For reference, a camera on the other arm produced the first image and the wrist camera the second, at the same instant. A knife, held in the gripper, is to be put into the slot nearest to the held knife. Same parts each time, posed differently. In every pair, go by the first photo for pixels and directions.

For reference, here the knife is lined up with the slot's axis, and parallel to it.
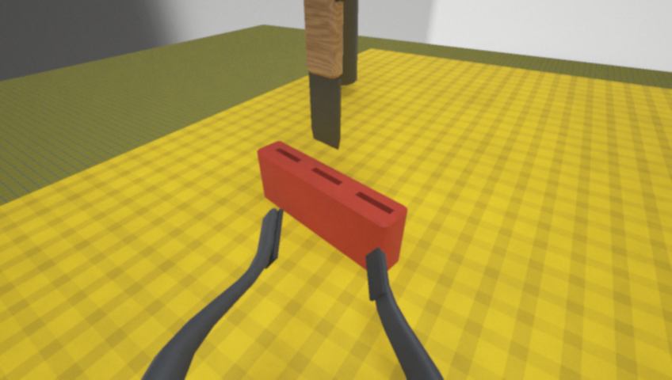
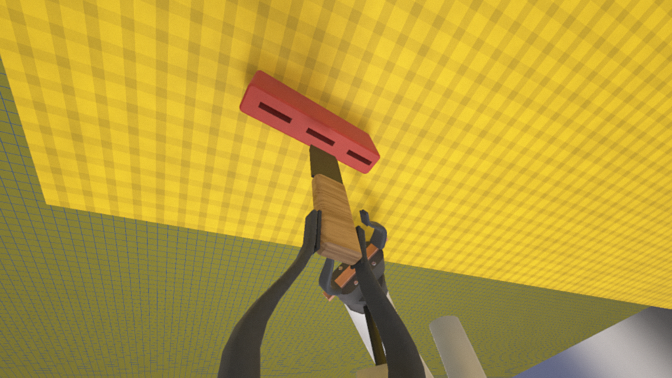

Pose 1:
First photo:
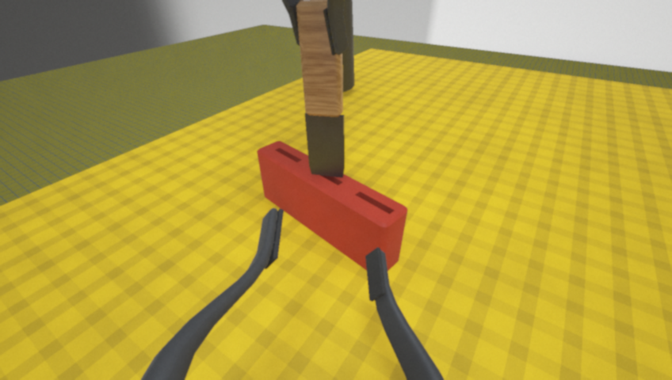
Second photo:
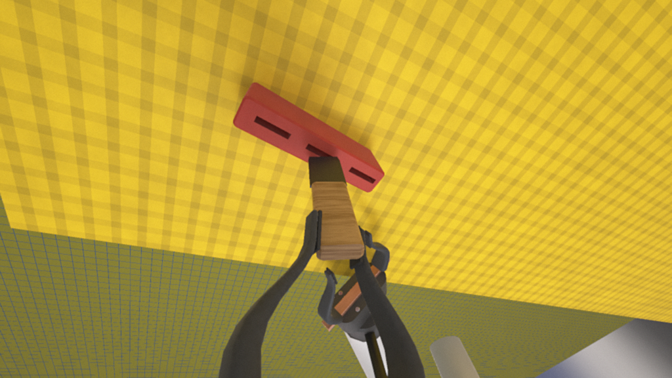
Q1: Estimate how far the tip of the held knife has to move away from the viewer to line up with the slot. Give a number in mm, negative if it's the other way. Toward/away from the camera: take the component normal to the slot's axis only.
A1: +2.3
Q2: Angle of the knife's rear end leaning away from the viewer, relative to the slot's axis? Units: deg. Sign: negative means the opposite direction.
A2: +1
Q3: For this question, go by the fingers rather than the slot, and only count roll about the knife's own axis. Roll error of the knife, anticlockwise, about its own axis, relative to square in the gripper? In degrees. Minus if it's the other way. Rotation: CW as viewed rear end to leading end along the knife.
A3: +29
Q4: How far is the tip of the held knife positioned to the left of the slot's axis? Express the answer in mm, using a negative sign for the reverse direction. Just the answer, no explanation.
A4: -0.6
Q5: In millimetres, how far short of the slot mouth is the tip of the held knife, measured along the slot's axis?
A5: 1.8 mm

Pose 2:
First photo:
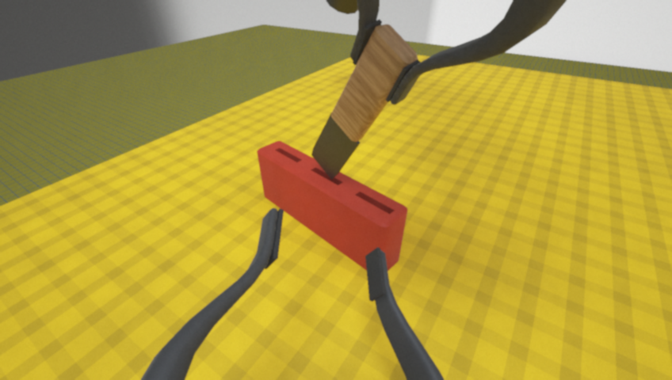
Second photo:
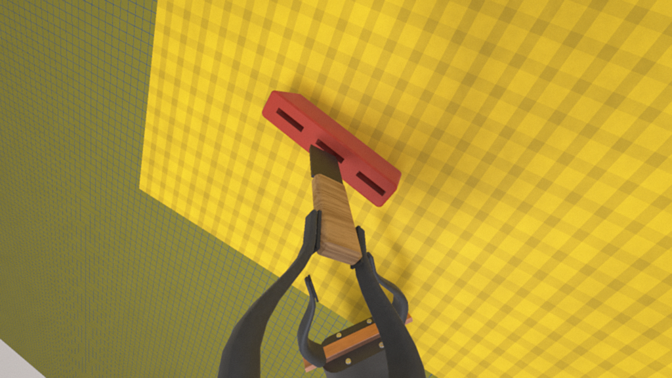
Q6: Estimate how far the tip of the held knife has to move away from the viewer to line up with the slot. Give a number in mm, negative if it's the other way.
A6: -1.7
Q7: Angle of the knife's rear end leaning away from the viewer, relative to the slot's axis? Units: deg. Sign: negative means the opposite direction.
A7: -26
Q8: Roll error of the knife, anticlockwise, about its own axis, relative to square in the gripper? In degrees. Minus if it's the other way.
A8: 0
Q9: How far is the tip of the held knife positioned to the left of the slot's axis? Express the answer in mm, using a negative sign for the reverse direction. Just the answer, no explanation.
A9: +3.2
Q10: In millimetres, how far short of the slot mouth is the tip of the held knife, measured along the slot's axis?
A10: 6.8 mm

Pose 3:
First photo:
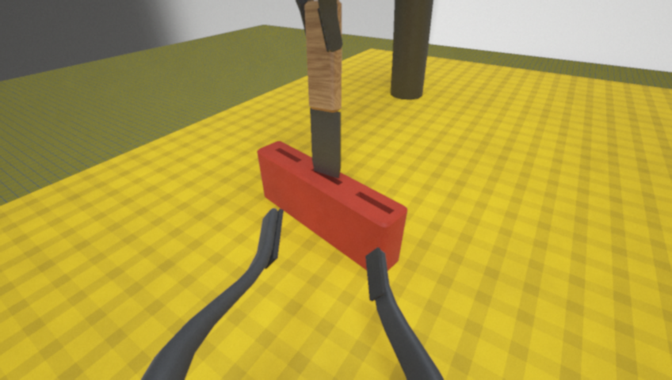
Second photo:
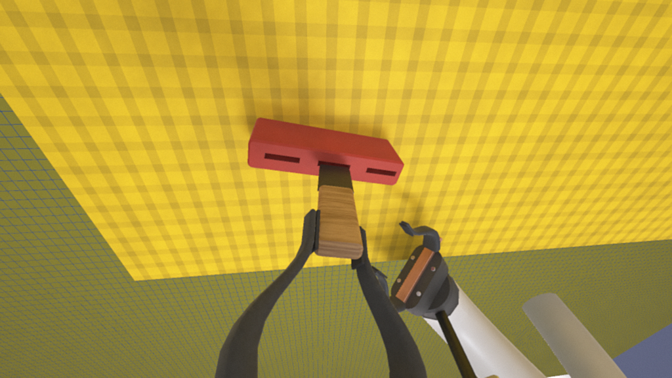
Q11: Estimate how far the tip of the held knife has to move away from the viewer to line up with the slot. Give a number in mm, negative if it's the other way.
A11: 0.0
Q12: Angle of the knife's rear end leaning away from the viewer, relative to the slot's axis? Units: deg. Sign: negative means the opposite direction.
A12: +10
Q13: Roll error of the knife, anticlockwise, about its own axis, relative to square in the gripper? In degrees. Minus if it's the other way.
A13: +24
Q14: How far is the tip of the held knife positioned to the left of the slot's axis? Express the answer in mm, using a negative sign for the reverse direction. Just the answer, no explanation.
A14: 0.0
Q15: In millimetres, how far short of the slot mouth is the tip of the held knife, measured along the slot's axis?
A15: 1.6 mm

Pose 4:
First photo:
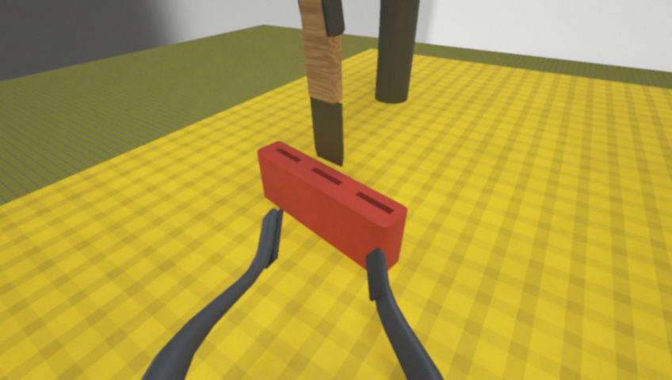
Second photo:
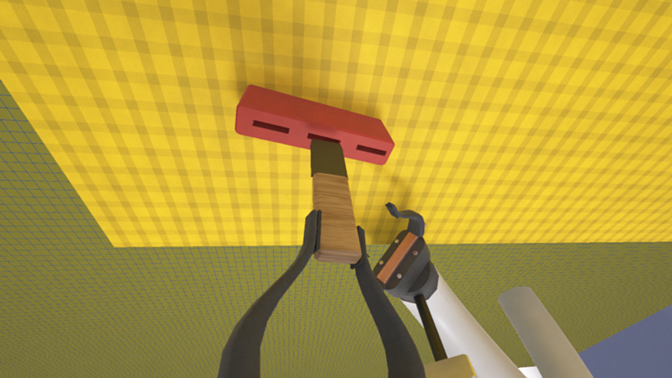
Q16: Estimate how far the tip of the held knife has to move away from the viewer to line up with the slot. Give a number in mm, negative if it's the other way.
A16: -2.7
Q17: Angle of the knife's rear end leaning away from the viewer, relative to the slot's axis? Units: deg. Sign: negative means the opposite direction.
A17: -2
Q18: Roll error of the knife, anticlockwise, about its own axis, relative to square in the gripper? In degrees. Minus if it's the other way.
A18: +19
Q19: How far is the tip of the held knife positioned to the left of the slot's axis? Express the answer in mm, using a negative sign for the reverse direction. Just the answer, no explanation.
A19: -2.5
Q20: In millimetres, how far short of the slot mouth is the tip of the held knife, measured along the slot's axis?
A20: 10.9 mm
